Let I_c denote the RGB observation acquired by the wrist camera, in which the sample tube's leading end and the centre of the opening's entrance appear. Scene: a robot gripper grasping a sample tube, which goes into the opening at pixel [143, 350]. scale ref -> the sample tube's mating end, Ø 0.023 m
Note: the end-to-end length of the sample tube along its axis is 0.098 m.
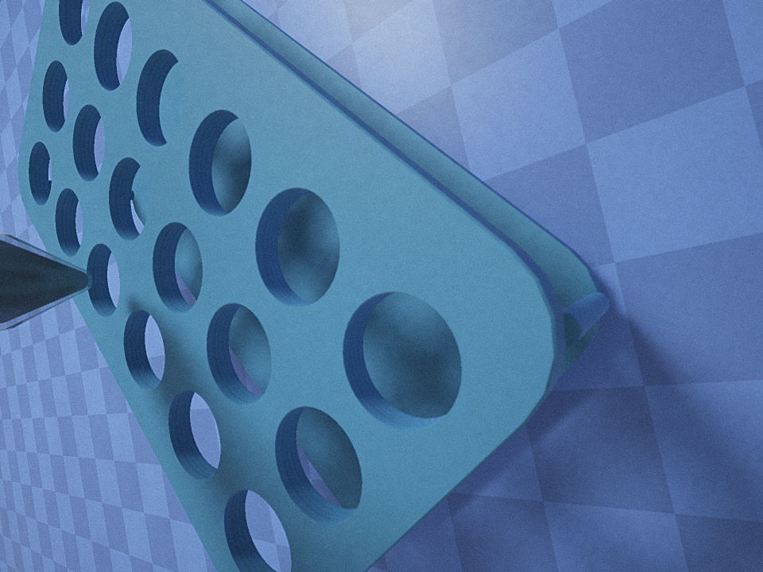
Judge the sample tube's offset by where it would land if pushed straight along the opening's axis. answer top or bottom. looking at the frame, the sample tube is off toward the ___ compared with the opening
top

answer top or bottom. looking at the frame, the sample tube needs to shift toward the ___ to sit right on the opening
bottom

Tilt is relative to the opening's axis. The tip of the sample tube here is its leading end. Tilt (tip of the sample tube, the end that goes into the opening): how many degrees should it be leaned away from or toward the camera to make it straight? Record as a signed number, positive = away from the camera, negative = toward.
-19°

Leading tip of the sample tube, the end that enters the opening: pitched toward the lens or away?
Away

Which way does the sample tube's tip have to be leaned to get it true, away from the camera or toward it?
Toward

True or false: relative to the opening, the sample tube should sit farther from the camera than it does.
False
